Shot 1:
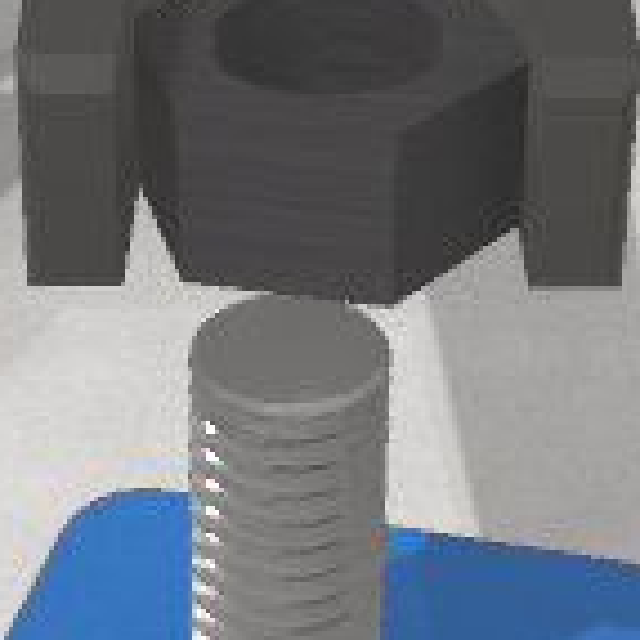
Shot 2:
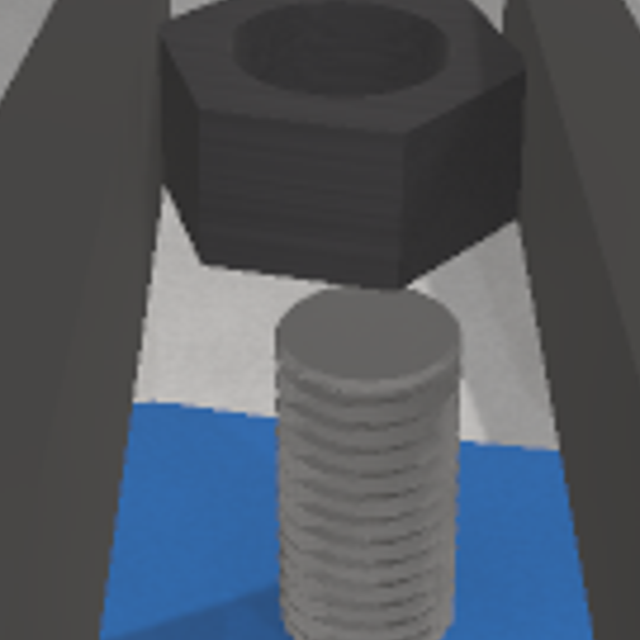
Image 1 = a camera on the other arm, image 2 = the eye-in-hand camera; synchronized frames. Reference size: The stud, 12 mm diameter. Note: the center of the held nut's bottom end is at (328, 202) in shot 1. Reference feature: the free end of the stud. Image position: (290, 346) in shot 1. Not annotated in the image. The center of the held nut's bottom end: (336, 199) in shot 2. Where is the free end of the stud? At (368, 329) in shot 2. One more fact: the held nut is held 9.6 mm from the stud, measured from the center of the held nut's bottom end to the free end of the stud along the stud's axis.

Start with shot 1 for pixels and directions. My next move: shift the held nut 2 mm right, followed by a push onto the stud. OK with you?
No. That move goes the wrong way. Shift the held nut 2 mm left. Then slide it straight on.
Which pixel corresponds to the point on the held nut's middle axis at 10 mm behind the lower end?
(328, 40)
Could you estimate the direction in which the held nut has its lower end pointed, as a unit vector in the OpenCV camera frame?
[-0.02, 0.91, 0.41]
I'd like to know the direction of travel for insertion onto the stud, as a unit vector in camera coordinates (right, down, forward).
[-0.04, 0.91, 0.40]
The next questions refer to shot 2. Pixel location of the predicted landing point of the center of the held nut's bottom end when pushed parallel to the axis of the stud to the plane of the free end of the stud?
(337, 329)
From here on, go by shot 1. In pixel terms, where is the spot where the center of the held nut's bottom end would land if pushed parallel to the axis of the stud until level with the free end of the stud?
(324, 347)
